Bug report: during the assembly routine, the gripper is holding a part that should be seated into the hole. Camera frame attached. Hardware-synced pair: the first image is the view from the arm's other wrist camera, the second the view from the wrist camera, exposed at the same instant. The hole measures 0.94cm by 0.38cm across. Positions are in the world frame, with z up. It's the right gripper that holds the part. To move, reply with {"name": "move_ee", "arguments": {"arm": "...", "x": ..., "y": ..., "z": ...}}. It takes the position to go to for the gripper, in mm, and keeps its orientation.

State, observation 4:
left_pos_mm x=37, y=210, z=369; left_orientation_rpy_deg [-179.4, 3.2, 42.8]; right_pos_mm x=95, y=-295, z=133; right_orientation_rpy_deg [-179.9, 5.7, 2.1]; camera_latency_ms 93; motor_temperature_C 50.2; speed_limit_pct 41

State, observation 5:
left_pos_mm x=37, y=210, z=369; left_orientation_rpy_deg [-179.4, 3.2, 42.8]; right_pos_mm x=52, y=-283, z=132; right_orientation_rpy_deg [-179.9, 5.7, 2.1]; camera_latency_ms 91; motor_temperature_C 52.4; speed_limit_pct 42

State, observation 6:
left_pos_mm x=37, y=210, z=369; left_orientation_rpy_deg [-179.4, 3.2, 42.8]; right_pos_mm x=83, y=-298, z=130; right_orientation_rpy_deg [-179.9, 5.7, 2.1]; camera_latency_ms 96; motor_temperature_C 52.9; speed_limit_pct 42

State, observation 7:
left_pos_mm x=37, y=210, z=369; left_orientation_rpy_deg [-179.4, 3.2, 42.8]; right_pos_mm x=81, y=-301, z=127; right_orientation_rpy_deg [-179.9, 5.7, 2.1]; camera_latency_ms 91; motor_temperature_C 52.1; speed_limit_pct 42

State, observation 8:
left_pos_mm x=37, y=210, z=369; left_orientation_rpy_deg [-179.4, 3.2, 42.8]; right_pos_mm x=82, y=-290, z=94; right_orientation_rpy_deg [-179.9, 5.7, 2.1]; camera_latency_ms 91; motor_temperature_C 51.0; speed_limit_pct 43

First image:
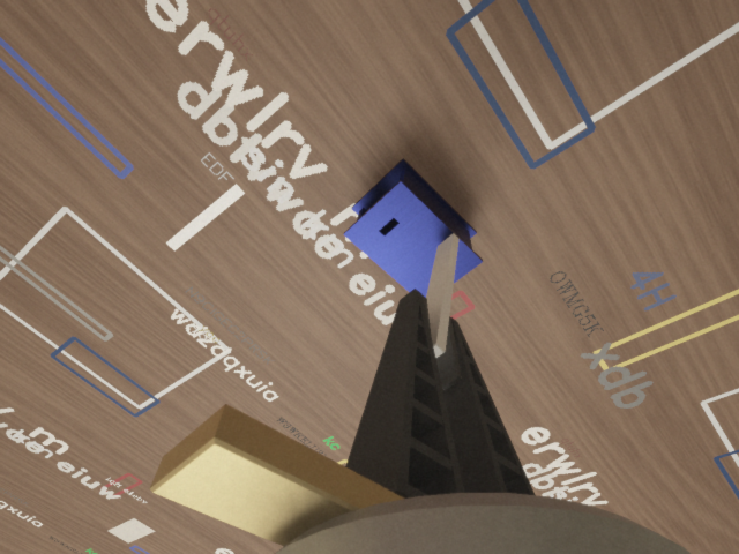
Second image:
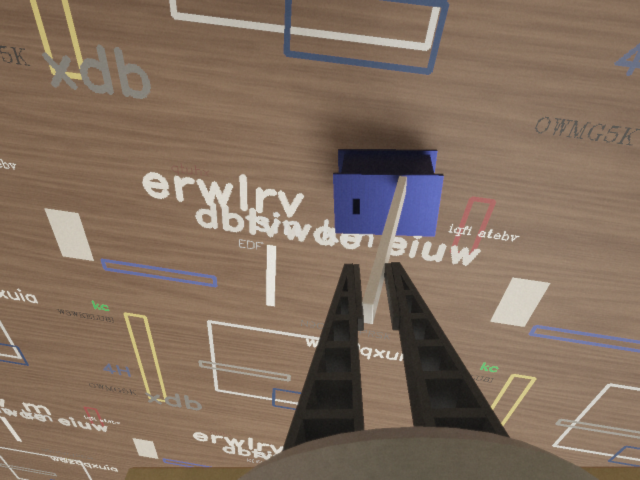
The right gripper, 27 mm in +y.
{"name": "move_ee", "arguments": {"arm": "right", "x": 82, "y": -263, "z": 94}}
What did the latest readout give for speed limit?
43%
